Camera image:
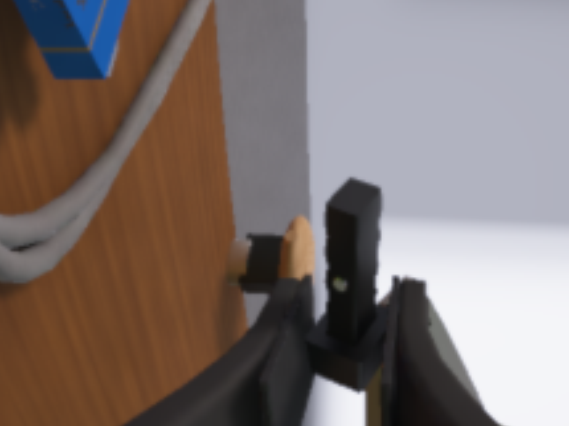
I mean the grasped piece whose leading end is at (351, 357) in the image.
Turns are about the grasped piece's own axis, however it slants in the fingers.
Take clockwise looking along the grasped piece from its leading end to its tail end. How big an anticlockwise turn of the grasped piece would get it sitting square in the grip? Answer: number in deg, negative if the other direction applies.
-24
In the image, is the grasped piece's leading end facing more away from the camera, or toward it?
away
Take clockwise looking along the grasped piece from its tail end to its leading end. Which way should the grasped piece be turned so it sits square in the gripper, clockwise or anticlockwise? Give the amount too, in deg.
24° anticlockwise
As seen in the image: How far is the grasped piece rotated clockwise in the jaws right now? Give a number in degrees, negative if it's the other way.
24
